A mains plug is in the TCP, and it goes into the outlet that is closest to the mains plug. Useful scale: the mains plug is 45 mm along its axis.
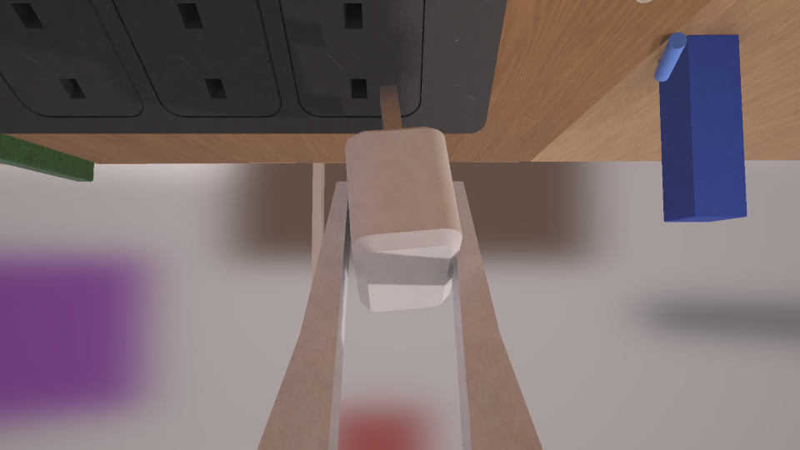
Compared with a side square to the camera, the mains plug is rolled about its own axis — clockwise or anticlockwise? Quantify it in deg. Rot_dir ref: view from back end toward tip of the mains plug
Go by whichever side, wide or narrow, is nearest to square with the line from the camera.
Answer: Clockwise, 3.6°

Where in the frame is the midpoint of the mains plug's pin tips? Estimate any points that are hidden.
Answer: (388, 123)

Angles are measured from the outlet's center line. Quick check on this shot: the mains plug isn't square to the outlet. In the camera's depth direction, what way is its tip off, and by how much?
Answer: Toward the camera, 6.2°

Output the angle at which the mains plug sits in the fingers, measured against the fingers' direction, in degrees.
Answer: 8.8°

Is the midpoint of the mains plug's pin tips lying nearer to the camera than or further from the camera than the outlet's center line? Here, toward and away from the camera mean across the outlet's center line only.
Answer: Further

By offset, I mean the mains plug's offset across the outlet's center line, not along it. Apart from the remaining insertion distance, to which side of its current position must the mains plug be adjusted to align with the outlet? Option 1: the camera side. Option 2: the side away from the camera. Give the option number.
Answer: 1

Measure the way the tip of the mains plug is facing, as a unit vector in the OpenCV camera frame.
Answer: [-0.10, -0.87, 0.49]

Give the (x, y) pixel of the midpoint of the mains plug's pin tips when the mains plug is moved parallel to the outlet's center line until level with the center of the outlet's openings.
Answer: (389, 87)

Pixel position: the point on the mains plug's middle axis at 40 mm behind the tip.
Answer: (404, 263)

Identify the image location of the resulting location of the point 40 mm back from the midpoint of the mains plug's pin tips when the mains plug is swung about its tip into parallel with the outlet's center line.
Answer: (386, 253)

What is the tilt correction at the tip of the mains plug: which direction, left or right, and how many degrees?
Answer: Right, 6.2°

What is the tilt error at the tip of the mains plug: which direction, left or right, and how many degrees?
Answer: Left, 6.2°

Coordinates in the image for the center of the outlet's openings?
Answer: (356, 54)

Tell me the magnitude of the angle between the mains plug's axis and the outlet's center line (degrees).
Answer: 8.8°
